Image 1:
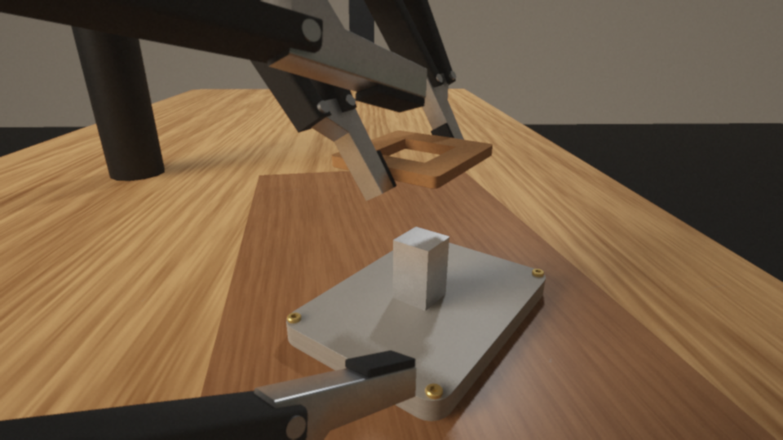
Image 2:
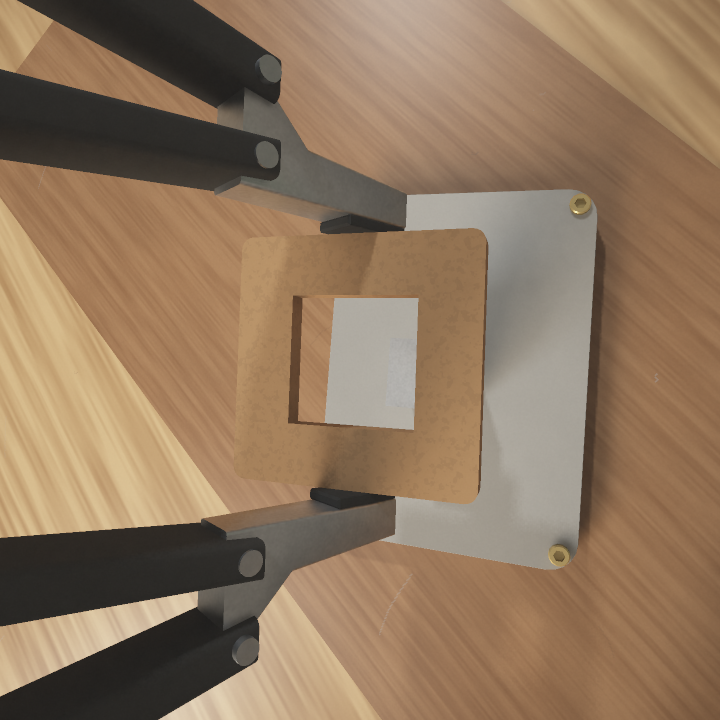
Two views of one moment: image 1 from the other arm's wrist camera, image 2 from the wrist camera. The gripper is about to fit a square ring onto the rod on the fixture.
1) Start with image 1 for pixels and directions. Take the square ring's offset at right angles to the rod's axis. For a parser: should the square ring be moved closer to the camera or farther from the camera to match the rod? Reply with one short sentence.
It should be moved closer to the camera.
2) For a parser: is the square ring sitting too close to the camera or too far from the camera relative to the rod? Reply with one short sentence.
It is too far from the camera.
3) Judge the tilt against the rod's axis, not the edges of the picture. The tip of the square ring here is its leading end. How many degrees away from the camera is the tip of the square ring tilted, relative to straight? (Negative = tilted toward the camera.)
2°
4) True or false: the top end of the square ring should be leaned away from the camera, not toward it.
True
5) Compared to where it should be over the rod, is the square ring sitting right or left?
left
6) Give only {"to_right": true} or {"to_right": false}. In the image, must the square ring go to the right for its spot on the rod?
{"to_right": true}
